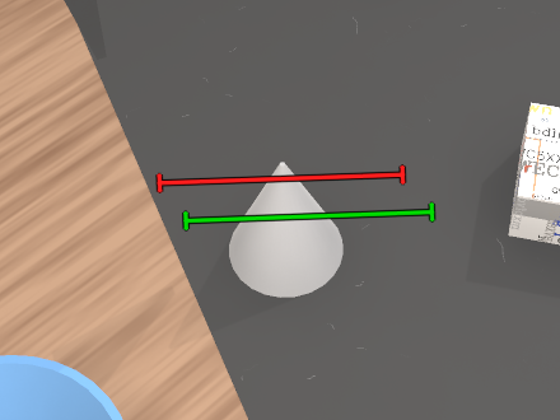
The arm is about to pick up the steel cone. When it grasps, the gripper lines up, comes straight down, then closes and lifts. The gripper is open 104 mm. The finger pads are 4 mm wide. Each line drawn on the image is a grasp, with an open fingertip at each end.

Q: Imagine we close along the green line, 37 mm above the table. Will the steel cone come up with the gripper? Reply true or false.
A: false
